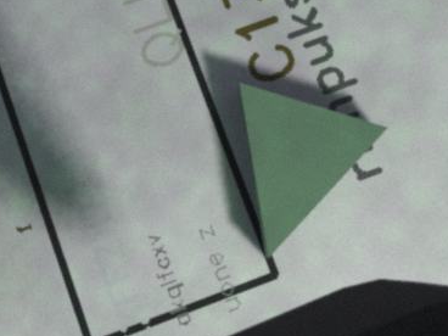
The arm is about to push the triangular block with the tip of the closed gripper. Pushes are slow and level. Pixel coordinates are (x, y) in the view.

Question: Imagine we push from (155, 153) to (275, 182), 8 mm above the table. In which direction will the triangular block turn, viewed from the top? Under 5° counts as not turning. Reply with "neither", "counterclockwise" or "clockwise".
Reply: counterclockwise
